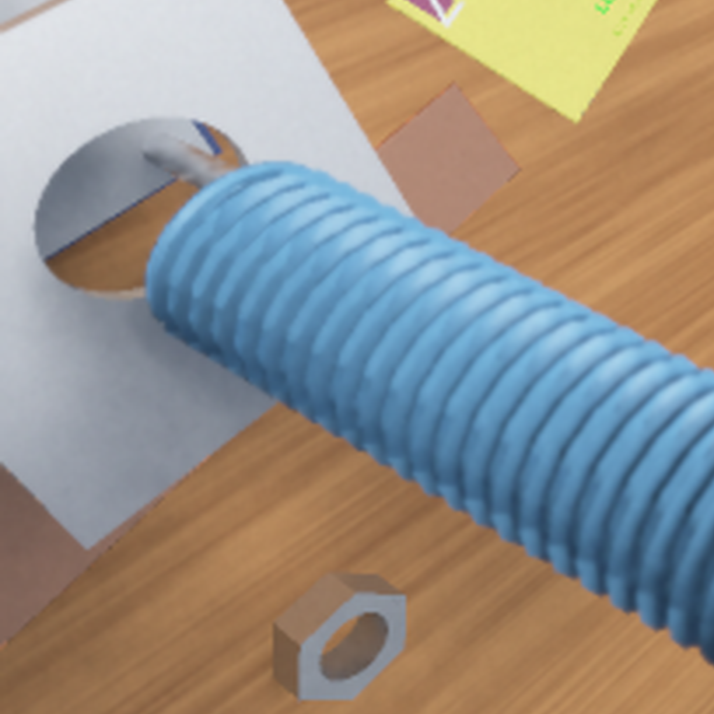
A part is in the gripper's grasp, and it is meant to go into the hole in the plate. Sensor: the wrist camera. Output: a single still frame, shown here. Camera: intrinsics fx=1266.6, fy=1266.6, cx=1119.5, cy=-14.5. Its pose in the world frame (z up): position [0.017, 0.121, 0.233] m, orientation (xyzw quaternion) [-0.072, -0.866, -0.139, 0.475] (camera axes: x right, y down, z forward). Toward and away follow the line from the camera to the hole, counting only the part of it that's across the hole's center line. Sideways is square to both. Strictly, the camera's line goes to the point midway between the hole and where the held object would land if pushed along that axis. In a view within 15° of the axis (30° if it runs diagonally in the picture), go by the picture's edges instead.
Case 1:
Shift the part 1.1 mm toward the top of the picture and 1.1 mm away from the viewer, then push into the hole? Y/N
No. That move goes the wrong way. Swing the part's rear end 13° toward the viewer, pivoting on its tip. Shift the part 1.1 mm toward the bottom of the picture and 1.1 mm away from the viewer. Then slide it straight in.

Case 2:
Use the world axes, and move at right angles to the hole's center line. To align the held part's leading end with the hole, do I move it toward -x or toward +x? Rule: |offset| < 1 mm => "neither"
neither

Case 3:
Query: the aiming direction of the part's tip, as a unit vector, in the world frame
[0.14, -0.18, -0.97]

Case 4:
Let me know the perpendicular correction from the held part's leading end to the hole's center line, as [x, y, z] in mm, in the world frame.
[0.3, 1.5, 0.0]

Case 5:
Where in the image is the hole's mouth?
(150, 207)

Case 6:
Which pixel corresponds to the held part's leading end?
(242, 247)

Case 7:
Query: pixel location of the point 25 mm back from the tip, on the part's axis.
(415, 343)

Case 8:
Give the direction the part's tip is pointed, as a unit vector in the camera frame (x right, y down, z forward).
[-0.89, -0.30, 0.33]

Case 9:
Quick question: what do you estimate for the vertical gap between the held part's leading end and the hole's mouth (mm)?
21.1 mm

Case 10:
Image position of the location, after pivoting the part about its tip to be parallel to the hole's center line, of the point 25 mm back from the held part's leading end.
(374, 321)

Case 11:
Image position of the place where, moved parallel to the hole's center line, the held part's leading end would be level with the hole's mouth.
(149, 194)
